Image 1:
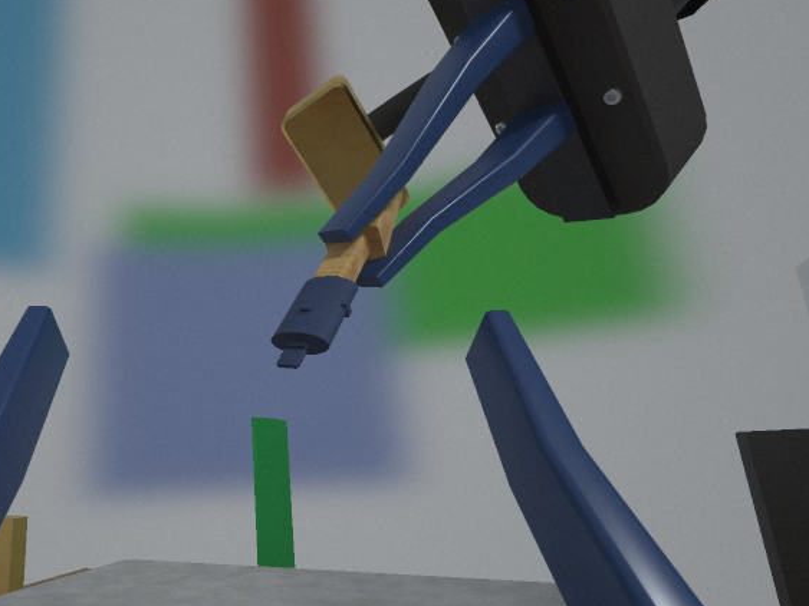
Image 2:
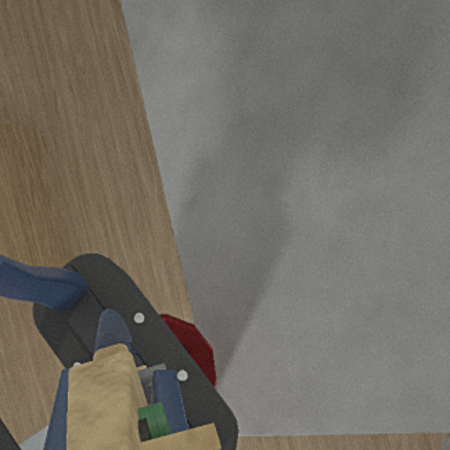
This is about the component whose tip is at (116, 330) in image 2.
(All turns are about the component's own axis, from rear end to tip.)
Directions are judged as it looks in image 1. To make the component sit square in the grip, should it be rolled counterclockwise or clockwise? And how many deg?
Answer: Counterclockwise, 18°

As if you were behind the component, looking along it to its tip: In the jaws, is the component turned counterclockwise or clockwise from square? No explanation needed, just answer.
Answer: Counterclockwise

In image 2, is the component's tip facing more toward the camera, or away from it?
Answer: Away
